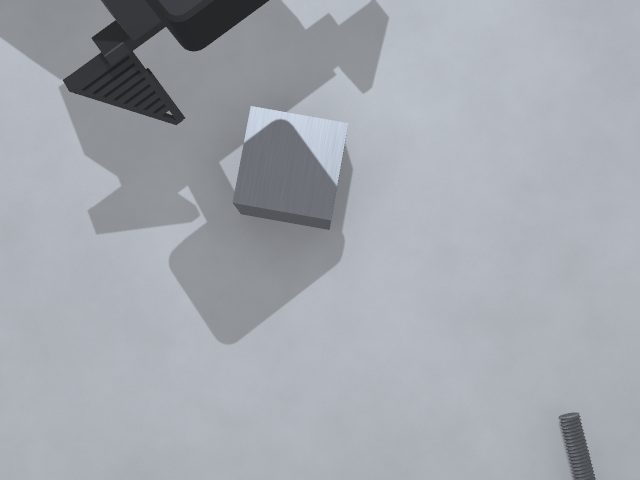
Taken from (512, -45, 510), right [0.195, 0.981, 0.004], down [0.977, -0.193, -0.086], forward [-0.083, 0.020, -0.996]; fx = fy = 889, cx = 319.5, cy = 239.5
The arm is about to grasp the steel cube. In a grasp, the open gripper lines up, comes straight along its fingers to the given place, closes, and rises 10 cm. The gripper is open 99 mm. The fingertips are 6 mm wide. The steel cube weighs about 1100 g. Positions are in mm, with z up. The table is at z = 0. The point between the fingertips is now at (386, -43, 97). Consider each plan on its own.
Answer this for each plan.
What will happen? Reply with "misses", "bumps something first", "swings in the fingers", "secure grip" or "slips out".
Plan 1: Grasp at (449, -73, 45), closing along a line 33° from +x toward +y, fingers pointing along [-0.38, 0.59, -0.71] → slips out
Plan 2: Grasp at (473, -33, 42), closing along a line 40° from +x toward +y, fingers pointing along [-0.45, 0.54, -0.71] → bumps something first
